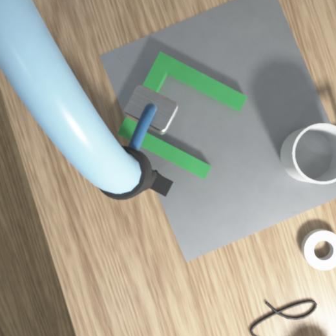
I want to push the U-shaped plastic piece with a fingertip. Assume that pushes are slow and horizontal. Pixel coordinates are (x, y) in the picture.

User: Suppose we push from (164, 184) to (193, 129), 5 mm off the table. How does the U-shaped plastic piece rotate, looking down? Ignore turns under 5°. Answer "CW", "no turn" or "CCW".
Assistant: CCW

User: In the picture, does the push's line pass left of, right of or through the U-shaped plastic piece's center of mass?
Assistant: Right of it

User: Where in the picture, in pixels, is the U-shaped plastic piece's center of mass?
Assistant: (173, 111)

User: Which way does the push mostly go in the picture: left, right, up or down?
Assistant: up
